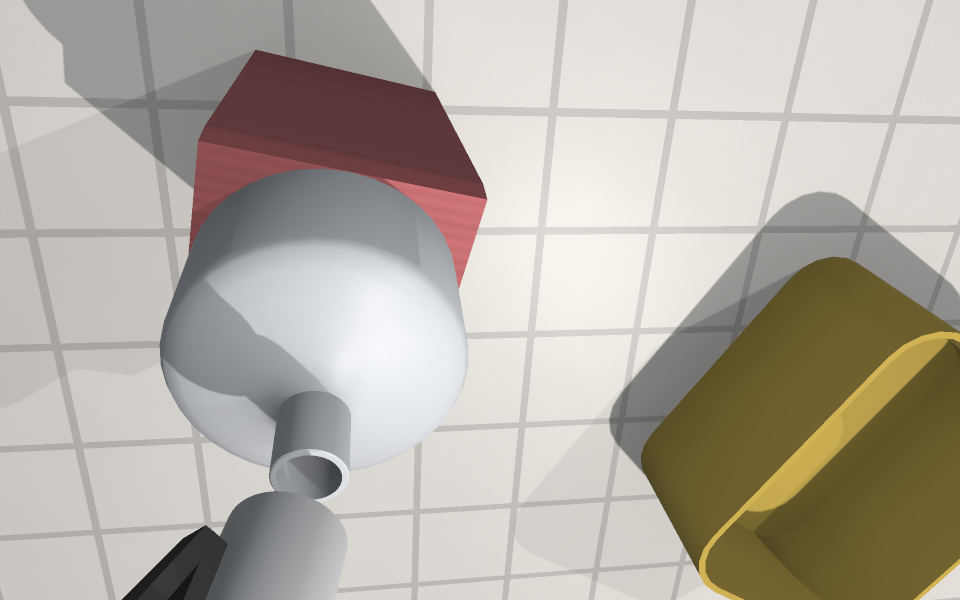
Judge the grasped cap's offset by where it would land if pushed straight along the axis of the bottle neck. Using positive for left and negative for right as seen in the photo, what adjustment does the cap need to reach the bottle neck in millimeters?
-2.5 mm
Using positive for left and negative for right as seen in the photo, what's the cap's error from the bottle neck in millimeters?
+2.5 mm
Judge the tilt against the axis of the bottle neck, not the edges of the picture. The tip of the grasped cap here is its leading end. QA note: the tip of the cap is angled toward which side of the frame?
Right
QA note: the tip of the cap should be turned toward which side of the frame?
Left
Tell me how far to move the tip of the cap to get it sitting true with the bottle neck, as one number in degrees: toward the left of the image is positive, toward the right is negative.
10°
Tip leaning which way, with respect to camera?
Away from the camera.
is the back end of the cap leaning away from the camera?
no
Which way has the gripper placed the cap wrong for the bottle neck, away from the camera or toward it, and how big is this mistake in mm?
Away from the camera, 2.3 mm.
